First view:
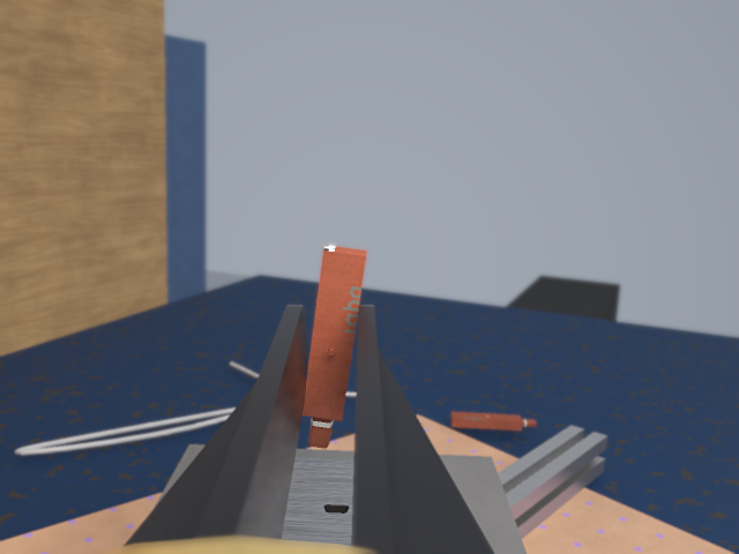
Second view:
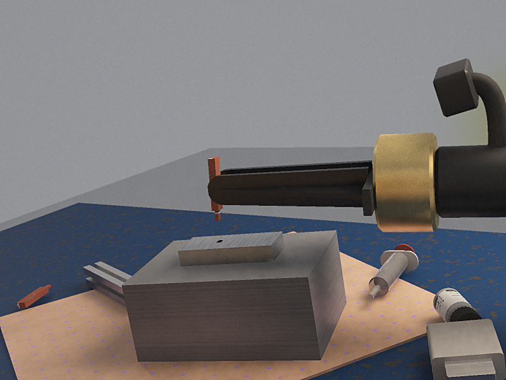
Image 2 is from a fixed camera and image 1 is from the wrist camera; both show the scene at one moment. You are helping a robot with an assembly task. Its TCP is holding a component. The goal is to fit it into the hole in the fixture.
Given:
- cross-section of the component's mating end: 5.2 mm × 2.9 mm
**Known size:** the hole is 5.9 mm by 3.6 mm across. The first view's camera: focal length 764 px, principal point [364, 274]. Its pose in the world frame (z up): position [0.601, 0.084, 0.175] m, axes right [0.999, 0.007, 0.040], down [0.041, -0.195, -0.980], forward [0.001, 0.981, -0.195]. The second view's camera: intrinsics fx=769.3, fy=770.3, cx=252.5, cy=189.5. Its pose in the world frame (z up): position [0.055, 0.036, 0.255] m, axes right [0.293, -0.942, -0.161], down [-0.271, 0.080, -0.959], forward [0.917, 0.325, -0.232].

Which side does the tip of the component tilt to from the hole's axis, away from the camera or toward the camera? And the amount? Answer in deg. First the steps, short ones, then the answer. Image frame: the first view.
Tip at [318, 444]
30 mm back along its center line: [334, 329]
If it were straight, that would be at [322, 325]
The difference has a component of 2.5 px toward the camera
At about 1.13 px/mm, that's 2.5 / 1.13 = 2.2 mm
Its upper end leans asin(2.2 / 30) = 4° that way, so its tip points away from the camera
Final answer: Away, 4°

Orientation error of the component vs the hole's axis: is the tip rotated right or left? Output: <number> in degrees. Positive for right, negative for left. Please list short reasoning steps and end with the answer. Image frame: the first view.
Tip at [318, 444]
30 mm back along its center line: [334, 329]
If it were straight, that would be at [322, 325]
The difference has a component of 12.5 px right
At about 4.27 px/mm, that's 12.5 / 4.27 = 2.9 mm
Its upper end leans asin(2.9 / 30) = 6° that way, so its tip points left
Final answer: -6

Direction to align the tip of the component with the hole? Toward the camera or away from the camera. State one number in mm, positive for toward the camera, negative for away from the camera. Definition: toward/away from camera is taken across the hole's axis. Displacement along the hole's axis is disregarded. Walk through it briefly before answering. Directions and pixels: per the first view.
The first view: tip at [318, 444], hole at [336, 508]
The second view: tip at [218, 220], hole at [219, 241]
Let g be the gap along the axis, d the offset away from the first view's camera, and s the offset to the right in the first view
s ≈ -4.9 mm
In the first view it looks 14.8 mm out along the axis: 0.88 g + 0.47 d + 0.01 s = 14.8
In the second view it looks 1.7 mm across the axis (right is positive): -0.94 d + 0.35 s = 1.7
Solving: g = 18.8 mm, d = -3.6 mm
Final answer: -3.6
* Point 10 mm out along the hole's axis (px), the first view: [337, 472]
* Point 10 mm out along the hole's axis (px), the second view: [217, 229]
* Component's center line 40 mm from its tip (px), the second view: [214, 169]
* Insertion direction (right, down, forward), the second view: [0.16, 0.96, 0.23]
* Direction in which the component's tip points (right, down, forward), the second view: [0.06, 0.98, 0.16]
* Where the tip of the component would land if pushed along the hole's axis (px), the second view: [222, 243]
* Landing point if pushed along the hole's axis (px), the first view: [316, 515]
